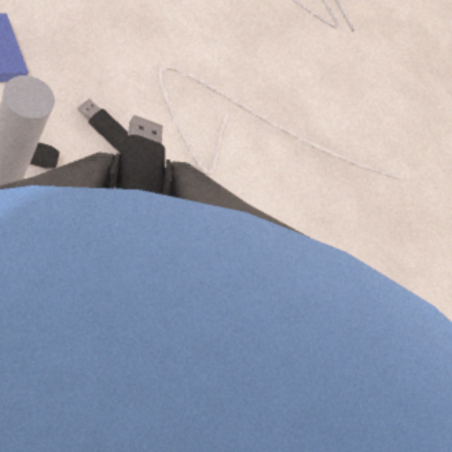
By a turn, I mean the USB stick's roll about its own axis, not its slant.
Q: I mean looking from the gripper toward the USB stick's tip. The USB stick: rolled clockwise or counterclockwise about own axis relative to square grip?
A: clockwise
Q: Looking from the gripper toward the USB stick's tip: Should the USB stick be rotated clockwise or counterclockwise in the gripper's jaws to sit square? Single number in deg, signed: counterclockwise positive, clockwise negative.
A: 19
